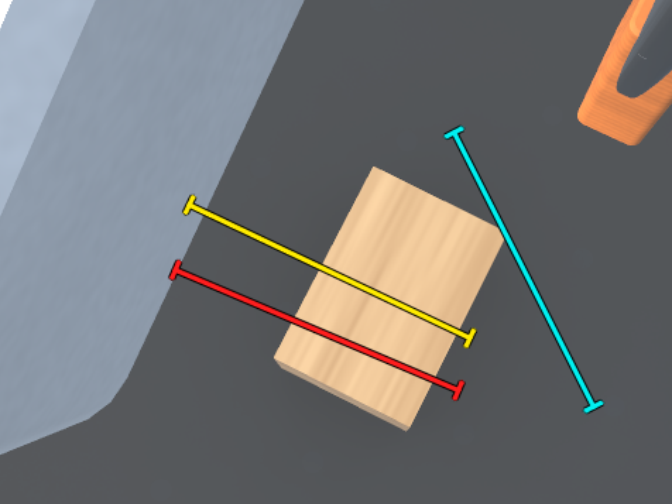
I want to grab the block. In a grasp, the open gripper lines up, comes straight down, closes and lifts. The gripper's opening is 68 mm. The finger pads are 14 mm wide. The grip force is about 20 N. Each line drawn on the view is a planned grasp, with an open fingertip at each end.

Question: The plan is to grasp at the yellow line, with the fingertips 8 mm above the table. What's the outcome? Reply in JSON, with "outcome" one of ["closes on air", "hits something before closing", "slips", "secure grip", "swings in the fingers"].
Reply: {"outcome": "secure grip"}
